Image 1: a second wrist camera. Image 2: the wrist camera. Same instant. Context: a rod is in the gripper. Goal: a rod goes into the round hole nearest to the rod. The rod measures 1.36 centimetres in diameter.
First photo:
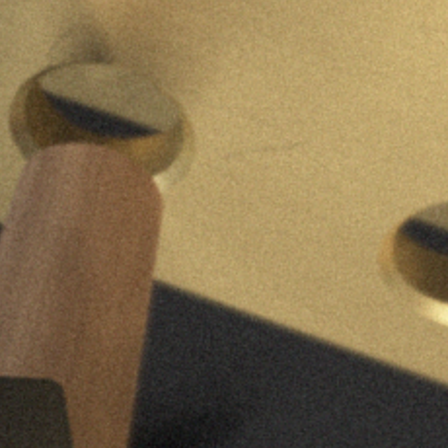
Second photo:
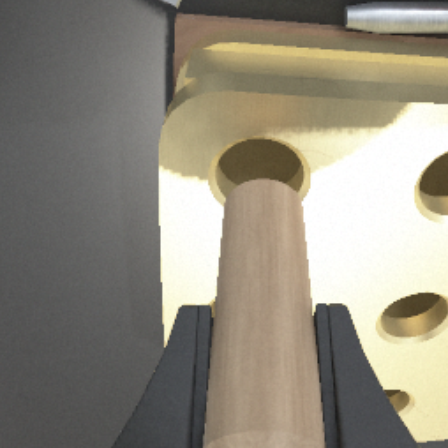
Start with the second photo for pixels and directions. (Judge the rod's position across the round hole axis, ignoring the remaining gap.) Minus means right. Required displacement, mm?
0.7 mm
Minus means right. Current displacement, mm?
-0.7 mm
